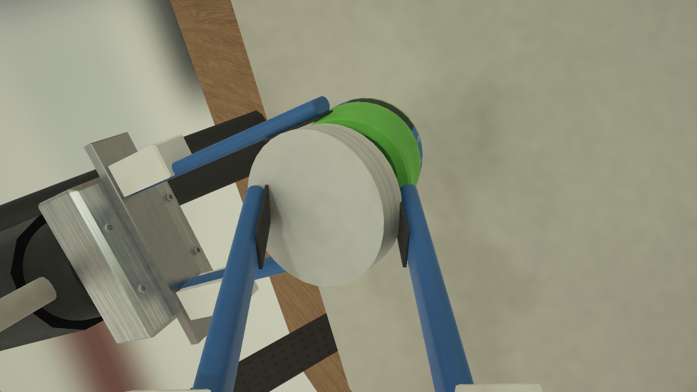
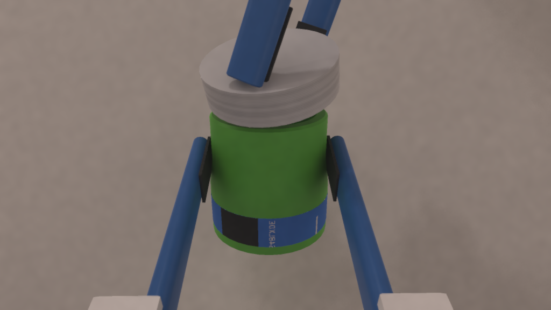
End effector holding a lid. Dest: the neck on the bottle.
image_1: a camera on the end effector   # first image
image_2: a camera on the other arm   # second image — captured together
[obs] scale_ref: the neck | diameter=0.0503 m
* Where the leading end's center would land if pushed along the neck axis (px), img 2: (272, 112)
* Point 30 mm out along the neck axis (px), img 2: (268, 38)
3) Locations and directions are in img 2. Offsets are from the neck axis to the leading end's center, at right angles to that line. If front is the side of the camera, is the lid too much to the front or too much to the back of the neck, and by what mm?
Too much to the front, 2.7 mm.
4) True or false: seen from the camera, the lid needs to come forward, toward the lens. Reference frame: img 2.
False
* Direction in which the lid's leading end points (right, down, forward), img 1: [0.51, -0.26, 0.82]
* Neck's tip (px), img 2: (268, 111)
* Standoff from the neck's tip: 0.0102 m
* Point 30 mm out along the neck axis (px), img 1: (323, 210)
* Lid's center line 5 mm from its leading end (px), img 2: (271, 77)
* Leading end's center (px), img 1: (332, 199)
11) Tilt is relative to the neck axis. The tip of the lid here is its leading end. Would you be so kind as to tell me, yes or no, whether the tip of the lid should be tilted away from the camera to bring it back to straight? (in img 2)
No
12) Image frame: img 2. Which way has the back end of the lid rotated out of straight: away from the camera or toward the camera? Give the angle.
Toward the camera, 17.4°
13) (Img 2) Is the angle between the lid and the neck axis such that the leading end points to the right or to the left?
Right
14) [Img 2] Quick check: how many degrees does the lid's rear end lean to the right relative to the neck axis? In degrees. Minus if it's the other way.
-7.3
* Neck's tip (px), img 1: (343, 184)
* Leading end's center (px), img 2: (272, 88)
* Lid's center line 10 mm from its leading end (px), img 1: (317, 207)
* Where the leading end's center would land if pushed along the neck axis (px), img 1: (338, 191)
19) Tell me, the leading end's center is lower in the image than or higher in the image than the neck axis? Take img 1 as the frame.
Lower
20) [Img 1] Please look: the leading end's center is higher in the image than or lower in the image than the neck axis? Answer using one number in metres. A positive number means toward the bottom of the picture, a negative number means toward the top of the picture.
0.0027
